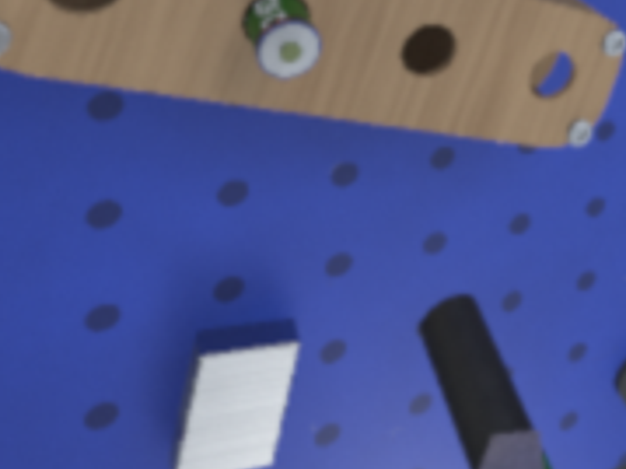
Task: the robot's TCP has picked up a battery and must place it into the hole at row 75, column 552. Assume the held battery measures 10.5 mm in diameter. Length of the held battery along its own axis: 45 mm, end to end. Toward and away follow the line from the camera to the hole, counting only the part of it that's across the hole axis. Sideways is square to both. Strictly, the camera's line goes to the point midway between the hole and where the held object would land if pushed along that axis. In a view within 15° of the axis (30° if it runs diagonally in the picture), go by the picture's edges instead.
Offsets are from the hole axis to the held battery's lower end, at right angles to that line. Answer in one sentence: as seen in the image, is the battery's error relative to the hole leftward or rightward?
Its error is leftward.
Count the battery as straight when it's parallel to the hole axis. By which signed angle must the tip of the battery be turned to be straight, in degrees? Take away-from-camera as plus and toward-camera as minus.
+12.4°
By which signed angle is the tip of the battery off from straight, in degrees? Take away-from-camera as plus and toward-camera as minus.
-12.4°
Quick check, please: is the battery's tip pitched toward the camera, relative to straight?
Yes
